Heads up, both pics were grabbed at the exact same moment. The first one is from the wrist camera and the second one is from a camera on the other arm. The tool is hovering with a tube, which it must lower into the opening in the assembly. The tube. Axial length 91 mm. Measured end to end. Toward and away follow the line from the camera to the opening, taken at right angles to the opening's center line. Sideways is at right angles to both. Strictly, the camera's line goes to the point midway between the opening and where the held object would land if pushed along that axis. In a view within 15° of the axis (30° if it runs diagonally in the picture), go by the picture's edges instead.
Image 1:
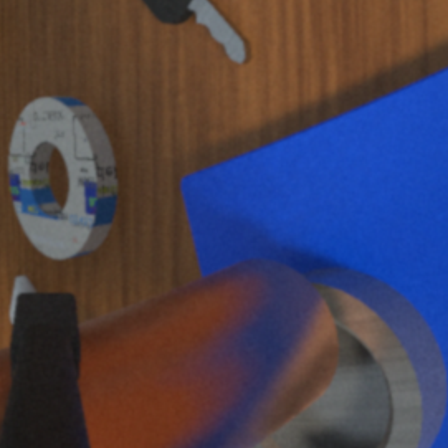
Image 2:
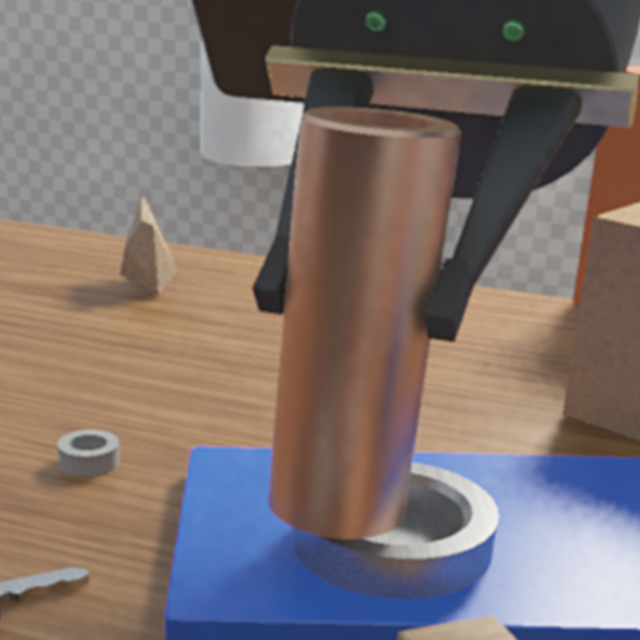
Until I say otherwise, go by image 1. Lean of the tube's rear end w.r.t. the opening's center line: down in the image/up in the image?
Down
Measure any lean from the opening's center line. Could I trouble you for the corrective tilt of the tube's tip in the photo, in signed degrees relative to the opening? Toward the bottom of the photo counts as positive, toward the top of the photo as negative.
+4°
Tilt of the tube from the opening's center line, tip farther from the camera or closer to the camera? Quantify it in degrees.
Farther, 1 degree
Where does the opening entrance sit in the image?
x=309, y=400
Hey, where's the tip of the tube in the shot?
x=267, y=337
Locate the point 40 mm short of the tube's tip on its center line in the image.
x=117, y=416
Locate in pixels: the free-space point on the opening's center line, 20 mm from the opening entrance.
x=244, y=440
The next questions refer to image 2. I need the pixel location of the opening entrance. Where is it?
x=395, y=505
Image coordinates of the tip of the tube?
x=336, y=505
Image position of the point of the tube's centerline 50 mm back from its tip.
x=359, y=307
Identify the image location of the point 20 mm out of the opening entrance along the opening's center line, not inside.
x=401, y=432
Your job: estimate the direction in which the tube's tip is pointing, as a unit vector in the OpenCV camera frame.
[-0.09, 0.90, 0.43]
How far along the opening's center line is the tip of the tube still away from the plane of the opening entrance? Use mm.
2 mm
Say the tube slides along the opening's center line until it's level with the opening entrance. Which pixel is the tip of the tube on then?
x=335, y=514
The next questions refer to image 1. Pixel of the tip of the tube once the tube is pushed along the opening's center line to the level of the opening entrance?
x=274, y=333
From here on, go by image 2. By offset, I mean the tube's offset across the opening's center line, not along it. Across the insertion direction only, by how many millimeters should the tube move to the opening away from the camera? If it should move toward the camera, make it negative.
+7 mm
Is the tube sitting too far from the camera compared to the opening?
No
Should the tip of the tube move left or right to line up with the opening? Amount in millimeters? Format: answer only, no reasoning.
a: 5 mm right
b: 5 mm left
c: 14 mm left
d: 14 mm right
d
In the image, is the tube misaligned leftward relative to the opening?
Yes
